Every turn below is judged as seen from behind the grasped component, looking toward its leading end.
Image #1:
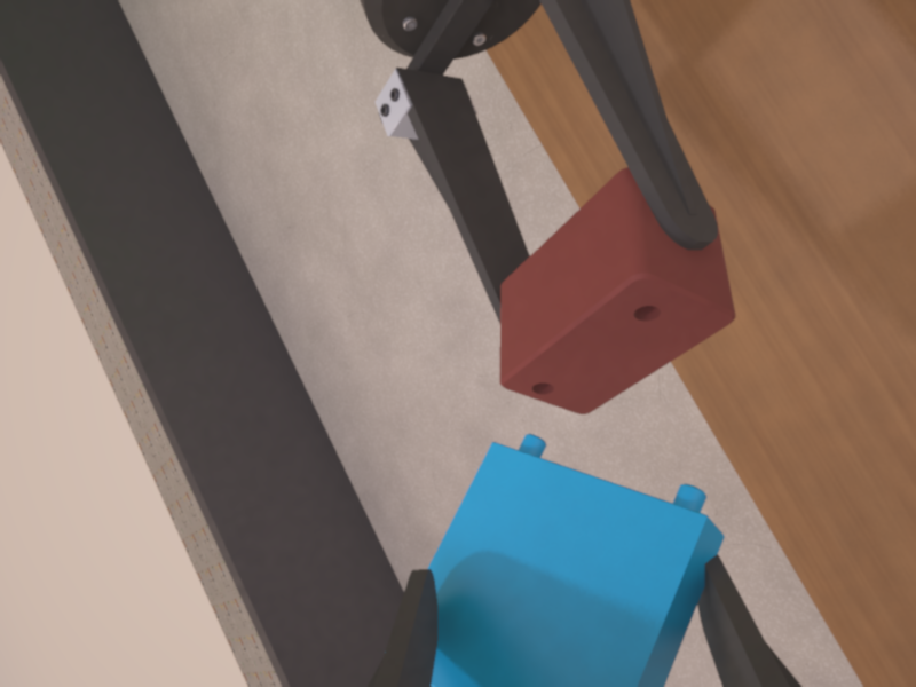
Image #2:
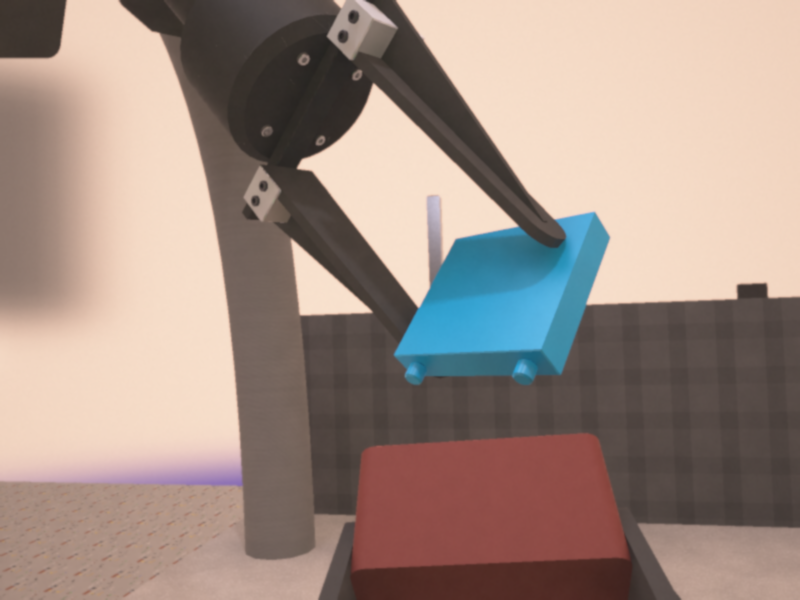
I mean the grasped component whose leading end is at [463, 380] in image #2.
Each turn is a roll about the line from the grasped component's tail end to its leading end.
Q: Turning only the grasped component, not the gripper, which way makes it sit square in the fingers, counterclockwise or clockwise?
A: clockwise
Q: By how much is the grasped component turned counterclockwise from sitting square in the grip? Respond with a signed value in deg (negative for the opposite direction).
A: +28
